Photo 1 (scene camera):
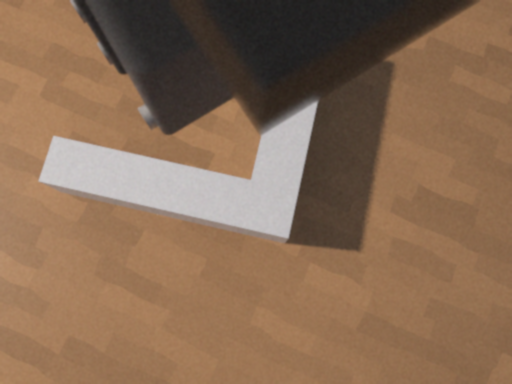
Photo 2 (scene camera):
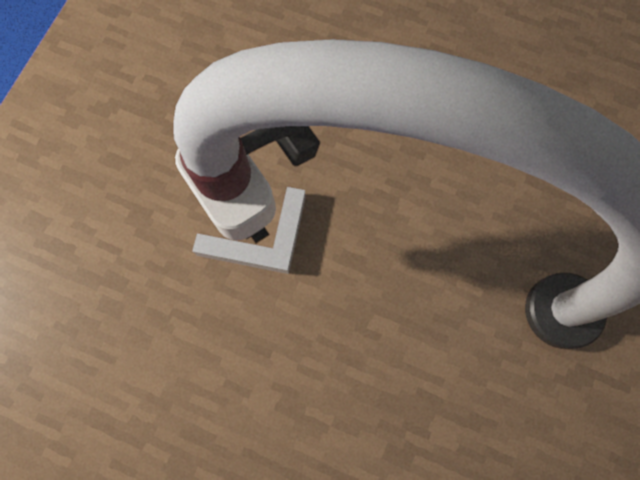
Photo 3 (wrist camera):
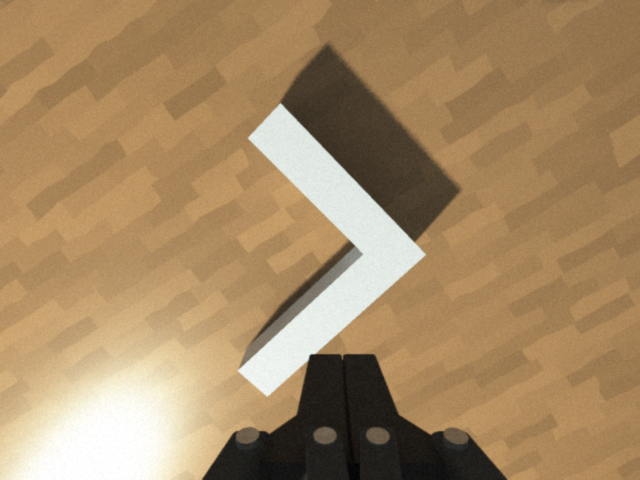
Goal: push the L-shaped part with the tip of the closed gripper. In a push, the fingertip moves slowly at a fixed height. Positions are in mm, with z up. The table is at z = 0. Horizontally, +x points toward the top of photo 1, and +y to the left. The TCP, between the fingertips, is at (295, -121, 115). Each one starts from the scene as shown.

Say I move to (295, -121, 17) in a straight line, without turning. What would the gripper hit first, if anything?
The L-shaped part

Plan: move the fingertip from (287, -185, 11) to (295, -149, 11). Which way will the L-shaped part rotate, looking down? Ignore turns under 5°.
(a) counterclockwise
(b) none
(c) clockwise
b

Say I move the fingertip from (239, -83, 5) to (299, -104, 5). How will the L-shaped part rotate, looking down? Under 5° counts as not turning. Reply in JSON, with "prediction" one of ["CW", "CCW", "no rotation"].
{"prediction": "CW"}

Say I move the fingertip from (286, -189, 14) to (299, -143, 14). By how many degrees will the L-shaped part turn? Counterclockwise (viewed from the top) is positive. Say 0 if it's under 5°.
0

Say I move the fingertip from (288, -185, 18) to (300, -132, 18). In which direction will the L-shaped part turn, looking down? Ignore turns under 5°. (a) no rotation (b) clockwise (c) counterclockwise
a

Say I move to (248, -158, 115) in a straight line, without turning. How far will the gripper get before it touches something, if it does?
All the way
